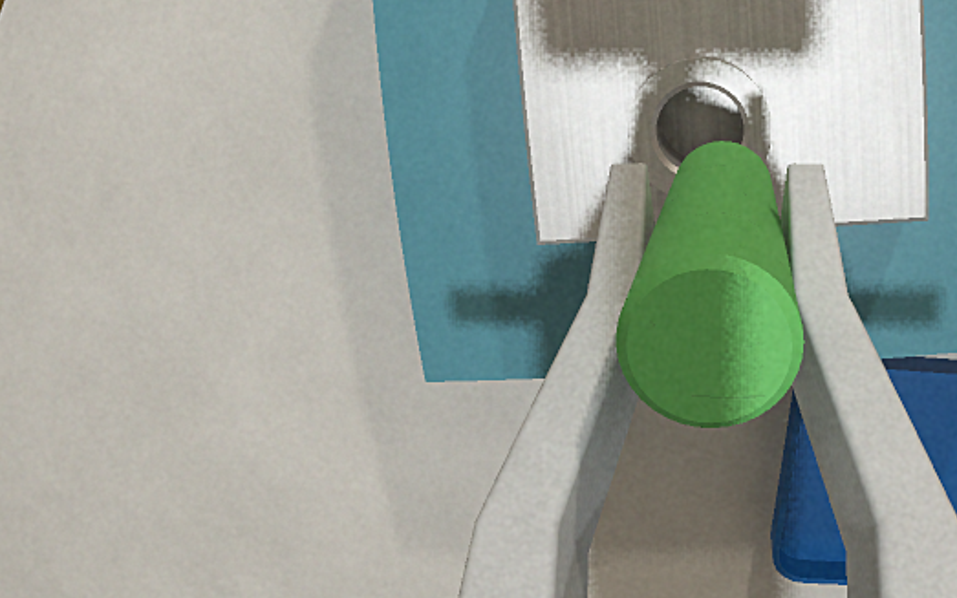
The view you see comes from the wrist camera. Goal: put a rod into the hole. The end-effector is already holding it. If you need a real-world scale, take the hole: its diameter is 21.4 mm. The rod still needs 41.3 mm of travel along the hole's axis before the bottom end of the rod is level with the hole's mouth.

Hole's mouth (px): (699, 131)
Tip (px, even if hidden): (722, 189)
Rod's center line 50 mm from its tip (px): (716, 258)
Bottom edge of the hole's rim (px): (699, 174)
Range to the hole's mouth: 20.6 cm
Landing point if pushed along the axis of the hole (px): (721, 156)
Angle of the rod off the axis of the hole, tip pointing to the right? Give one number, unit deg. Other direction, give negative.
+1
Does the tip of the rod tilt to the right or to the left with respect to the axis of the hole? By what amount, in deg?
Right, 1°
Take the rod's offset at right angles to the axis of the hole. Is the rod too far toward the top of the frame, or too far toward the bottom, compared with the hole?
Too far toward the bottom
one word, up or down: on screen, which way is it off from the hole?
down
